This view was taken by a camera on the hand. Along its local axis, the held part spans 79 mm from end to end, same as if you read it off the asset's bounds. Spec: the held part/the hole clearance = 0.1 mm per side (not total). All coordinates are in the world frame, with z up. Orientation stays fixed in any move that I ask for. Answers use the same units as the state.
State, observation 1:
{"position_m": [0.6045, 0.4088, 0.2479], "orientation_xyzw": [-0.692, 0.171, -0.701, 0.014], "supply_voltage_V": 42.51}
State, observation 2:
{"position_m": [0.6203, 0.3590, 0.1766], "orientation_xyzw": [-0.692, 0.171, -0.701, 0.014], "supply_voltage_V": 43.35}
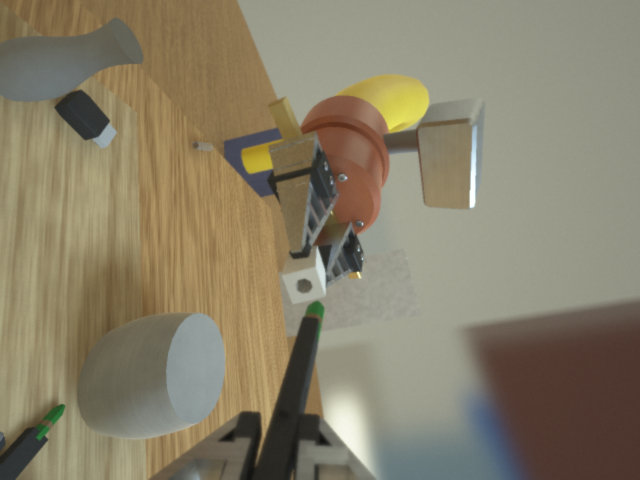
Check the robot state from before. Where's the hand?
[0.6203, 0.3590, 0.1766]
